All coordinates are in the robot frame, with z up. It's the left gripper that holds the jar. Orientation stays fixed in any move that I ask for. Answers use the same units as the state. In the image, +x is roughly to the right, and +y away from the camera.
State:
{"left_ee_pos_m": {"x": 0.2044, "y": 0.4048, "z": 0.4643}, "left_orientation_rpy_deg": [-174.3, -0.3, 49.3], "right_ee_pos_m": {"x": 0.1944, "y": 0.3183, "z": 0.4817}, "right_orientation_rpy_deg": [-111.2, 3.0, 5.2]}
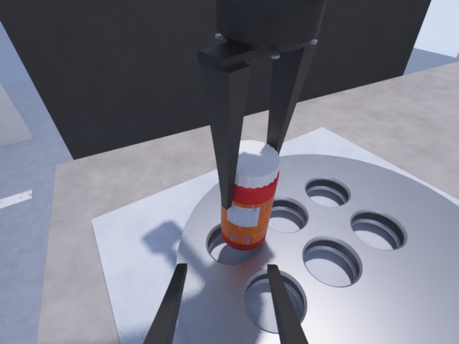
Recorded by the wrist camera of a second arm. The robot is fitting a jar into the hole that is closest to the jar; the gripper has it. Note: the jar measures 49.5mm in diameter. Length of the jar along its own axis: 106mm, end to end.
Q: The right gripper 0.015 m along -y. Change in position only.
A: {"x": 0.0000, "y": -0.0150, "z": 0.0000}
